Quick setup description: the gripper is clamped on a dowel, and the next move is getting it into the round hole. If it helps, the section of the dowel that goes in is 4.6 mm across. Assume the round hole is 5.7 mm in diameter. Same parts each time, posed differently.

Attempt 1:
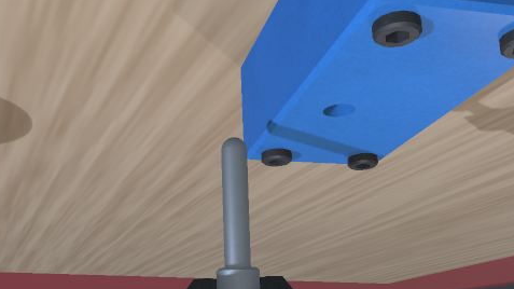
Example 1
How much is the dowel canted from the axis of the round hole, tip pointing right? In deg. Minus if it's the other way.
1
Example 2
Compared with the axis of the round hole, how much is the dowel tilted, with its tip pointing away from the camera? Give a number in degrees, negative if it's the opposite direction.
-6
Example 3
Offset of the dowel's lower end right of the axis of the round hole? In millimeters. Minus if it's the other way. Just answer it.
-18.8
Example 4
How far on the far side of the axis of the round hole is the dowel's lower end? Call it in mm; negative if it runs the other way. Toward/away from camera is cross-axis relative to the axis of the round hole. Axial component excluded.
0.2
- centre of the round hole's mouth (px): (339, 110)
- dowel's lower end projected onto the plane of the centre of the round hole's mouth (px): (233, 118)

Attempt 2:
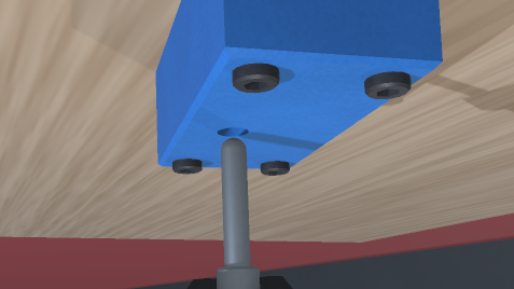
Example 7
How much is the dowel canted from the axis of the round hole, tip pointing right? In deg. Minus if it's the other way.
0
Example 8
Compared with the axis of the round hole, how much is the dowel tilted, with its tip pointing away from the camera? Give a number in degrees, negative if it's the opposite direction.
0
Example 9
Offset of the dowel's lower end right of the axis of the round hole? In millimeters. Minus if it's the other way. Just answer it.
0.0
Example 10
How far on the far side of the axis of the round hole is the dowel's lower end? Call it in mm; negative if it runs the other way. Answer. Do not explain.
0.0
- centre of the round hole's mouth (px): (232, 132)
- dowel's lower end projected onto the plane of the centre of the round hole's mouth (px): (232, 132)

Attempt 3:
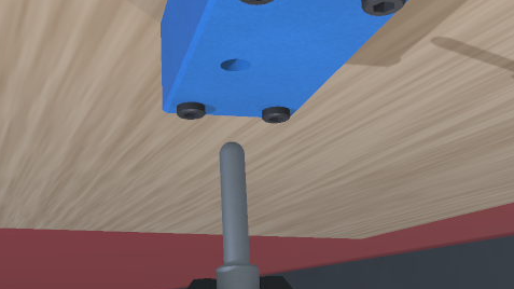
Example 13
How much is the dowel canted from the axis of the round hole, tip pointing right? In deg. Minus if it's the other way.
-1
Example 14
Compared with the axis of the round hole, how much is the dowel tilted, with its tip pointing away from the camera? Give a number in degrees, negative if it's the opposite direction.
5
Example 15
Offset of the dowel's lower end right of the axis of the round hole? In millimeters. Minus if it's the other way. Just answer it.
-1.3
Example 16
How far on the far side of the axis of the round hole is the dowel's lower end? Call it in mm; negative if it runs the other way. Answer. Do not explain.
0.0
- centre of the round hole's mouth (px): (235, 65)
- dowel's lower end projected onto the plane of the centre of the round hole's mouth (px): (228, 65)

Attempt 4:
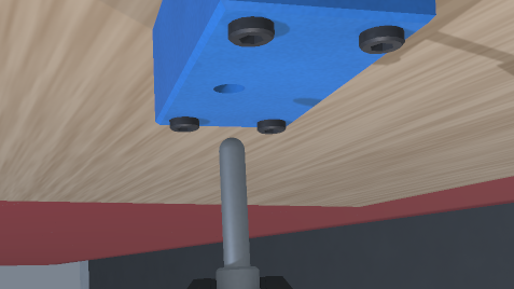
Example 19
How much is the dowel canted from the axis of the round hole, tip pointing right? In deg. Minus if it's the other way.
-1
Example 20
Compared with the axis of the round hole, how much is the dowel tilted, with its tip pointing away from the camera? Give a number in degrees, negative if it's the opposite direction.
2
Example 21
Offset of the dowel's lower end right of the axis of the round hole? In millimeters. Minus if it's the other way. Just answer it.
0.1
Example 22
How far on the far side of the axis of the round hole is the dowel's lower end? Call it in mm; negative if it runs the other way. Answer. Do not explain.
-1.1
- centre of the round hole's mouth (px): (229, 88)
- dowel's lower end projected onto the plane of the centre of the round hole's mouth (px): (229, 86)

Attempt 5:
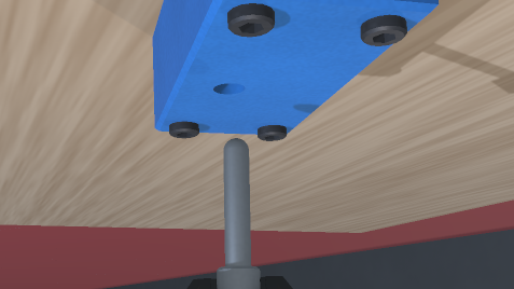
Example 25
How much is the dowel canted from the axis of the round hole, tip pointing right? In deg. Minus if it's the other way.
1
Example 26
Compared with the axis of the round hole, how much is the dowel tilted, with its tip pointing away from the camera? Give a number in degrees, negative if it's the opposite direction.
1
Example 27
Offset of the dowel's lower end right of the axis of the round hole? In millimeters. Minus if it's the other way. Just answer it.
0.9
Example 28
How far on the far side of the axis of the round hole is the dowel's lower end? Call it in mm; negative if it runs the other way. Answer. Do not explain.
1.5
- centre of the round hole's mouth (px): (229, 88)
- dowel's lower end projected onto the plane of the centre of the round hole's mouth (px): (234, 91)

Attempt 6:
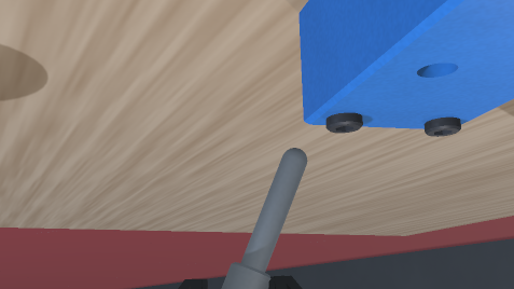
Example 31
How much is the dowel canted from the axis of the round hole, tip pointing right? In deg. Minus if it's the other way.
23
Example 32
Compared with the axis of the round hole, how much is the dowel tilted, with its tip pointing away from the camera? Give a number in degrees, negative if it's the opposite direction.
6
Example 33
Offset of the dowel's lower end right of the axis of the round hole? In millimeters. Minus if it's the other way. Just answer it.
-22.2
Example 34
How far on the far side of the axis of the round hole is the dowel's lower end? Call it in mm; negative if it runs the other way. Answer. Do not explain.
19.8
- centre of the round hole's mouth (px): (437, 70)
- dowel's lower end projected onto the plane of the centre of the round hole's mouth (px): (297, 123)

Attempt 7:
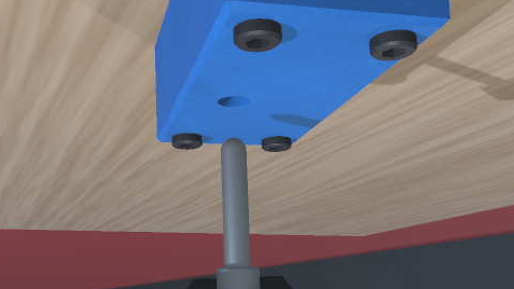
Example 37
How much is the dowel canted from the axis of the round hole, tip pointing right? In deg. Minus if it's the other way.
0
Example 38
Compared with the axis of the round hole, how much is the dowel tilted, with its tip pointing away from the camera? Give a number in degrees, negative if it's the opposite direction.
0
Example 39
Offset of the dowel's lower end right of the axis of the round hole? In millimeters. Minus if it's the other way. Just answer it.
-0.3
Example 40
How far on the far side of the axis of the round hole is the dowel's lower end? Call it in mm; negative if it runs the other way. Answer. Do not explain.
3.1
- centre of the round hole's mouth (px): (233, 101)
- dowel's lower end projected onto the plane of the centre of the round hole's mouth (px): (232, 107)

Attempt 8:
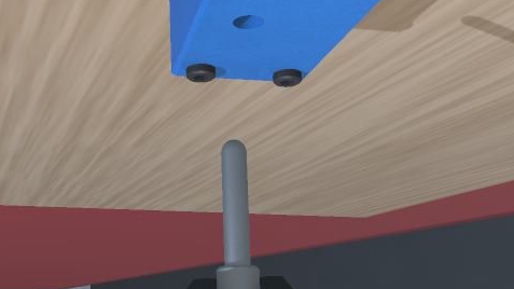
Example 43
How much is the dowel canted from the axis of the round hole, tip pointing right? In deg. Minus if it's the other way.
0
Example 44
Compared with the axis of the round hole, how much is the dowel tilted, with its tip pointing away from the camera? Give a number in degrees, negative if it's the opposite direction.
3
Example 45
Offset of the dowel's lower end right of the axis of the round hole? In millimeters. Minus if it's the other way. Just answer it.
-3.5
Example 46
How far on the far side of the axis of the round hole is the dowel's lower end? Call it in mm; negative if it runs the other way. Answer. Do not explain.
2.0
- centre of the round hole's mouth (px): (248, 22)
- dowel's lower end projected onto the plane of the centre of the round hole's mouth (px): (229, 28)
